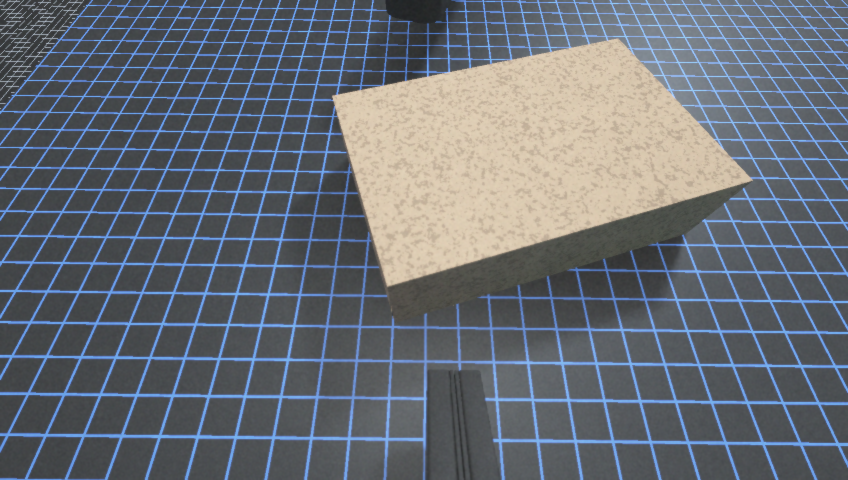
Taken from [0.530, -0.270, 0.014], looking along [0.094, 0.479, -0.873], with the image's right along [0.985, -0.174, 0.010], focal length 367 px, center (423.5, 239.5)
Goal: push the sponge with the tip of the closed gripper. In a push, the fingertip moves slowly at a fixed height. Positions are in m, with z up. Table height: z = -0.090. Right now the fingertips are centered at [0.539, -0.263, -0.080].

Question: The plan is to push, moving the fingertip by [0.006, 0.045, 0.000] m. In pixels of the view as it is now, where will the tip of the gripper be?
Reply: [441, 238]

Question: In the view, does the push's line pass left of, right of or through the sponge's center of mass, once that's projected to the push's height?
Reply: Left of it

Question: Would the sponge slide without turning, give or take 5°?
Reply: No
